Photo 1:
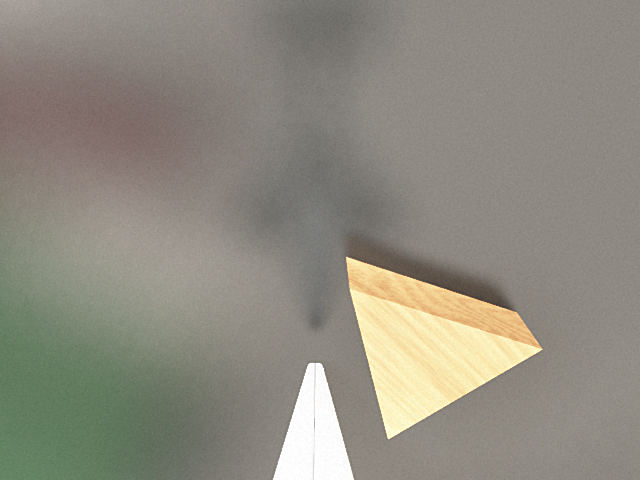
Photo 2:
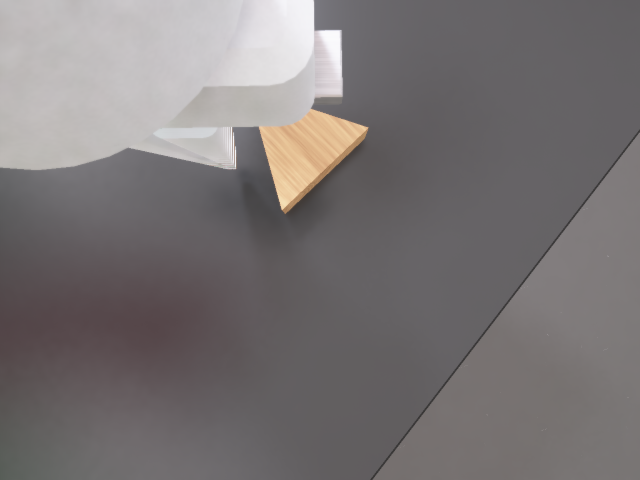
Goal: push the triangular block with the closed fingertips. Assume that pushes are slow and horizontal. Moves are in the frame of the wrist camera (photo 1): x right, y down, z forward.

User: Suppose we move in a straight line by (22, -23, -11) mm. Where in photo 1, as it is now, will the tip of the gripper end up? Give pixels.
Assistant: (380, 310)

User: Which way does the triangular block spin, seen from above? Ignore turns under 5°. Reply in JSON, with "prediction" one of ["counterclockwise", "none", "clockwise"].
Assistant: {"prediction": "clockwise"}
